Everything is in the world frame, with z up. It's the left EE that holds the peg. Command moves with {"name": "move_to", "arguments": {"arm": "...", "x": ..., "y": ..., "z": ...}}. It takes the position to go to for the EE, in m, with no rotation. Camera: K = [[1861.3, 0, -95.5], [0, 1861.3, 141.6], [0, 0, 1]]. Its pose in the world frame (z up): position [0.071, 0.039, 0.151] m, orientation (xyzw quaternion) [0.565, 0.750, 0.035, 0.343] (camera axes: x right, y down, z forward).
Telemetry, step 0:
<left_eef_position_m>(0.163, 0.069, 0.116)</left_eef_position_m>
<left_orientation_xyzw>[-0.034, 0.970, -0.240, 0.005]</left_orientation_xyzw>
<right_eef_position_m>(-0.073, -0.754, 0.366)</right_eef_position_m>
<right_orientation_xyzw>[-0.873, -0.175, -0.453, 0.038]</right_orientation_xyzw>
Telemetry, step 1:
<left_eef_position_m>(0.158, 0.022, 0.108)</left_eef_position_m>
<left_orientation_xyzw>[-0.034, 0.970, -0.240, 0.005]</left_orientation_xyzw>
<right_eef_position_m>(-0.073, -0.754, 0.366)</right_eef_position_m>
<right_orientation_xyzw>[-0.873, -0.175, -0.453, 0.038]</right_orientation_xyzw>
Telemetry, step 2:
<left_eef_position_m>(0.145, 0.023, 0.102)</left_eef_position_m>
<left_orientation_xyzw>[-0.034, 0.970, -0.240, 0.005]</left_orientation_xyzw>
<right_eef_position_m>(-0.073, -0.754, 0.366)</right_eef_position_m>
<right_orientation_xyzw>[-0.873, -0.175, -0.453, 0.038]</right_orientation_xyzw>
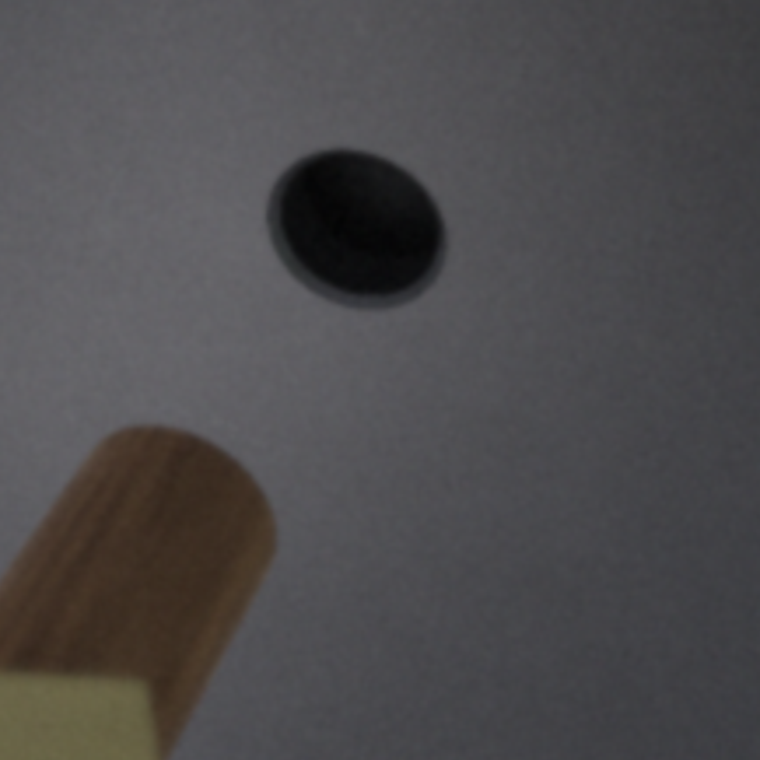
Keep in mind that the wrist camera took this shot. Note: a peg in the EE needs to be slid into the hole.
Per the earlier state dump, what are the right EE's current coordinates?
(-0.073, -0.754, 0.366)
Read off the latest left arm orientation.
[-0.034, 0.970, -0.240, 0.005]
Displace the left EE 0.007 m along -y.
{"name": "move_to", "arguments": {"arm": "left", "x": 0.145, "y": 0.016, "z": 0.102}}
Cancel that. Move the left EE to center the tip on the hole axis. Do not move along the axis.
{"name": "move_to", "arguments": {"arm": "left", "x": 0.149, "y": 0.023, "z": 0.102}}
